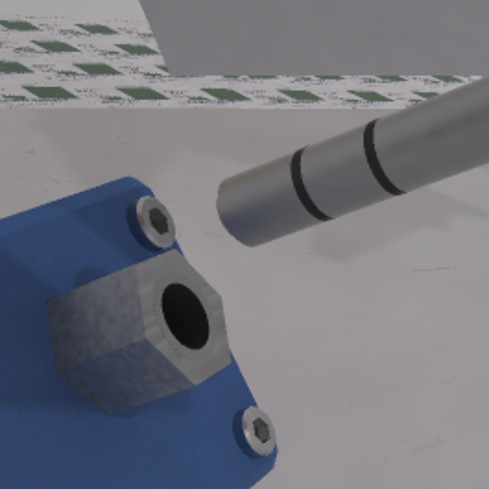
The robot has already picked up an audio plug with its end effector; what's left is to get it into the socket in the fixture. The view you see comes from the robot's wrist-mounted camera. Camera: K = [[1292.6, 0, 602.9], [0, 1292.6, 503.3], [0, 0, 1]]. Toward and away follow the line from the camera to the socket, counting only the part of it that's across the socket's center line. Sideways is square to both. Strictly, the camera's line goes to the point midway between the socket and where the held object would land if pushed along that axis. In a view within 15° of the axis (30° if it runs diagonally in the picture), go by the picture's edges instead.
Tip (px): [234, 215]
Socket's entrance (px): [185, 316]
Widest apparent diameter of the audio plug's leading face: 52 px
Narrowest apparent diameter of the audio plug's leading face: 29 px
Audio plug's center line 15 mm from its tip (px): [371, 163]
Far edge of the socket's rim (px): [203, 308]
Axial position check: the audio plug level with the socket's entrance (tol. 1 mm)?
No
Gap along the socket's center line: 11 mm
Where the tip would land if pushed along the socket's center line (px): [137, 253]
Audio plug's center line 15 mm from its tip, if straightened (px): [376, 158]
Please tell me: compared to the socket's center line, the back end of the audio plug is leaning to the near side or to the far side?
Near side
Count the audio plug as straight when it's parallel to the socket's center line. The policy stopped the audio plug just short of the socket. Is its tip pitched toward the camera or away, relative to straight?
Its tip is pitched away from the camera.
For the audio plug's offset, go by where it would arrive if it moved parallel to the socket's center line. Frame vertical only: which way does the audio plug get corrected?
Toward the bottom
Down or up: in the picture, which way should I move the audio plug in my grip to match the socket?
down
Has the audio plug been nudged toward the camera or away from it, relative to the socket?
Toward it
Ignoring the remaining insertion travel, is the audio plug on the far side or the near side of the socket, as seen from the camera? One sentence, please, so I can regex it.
It is on the near side.
